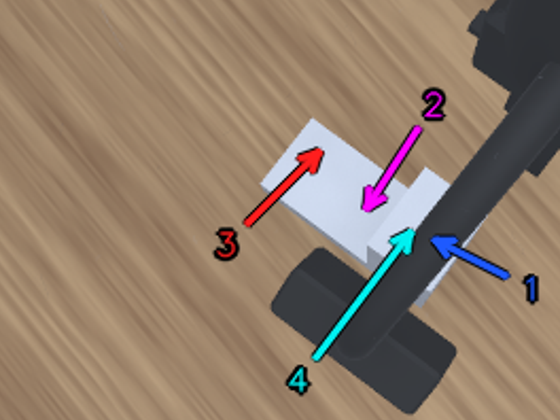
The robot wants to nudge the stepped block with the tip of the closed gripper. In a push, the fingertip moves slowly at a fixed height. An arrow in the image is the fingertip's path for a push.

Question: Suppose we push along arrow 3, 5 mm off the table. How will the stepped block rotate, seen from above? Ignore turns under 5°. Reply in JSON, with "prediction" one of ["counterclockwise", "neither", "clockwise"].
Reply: {"prediction": "clockwise"}
